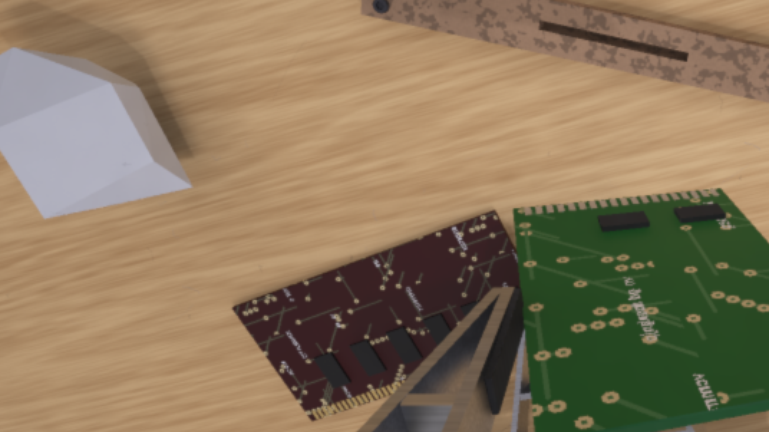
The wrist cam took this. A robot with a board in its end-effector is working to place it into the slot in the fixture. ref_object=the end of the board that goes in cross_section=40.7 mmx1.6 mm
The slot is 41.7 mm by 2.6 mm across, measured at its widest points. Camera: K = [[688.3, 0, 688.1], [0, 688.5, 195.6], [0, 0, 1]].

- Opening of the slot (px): (614, 41)
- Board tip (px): (620, 201)
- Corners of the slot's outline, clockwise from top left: (539, 20), (688, 52), (686, 62), (538, 29)
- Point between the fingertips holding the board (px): (688, 304)
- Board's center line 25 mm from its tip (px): (647, 257)
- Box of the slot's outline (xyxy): [538, 20, 688, 62]
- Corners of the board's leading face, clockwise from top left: (513, 208), (719, 187), (719, 195), (514, 215)
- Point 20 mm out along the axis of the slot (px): (605, 53)
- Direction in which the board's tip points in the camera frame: [-0.27, -0.36, 0.90]
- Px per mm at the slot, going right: 3.6
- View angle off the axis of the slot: 10.4 deg

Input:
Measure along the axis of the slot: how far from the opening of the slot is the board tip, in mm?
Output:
Unclear when looking along the axis: about 61 to 82 mm. A side view would settle it.
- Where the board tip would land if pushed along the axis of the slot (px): (643, 114)

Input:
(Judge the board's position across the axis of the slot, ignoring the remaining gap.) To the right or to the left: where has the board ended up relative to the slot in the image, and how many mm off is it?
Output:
To the right, 8 mm

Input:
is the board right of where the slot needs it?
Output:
yes

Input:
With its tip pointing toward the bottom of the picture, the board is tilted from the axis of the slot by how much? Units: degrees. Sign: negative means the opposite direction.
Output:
-0.8

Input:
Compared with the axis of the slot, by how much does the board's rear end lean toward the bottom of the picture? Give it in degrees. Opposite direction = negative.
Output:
0.8

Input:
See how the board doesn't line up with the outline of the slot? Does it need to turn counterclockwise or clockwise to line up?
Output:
clockwise

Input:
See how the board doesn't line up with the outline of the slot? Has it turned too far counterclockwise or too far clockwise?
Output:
counterclockwise

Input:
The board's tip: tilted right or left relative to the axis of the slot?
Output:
Left

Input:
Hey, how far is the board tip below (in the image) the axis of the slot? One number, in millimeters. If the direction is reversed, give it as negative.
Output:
21

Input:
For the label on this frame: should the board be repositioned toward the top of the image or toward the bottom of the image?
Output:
Top
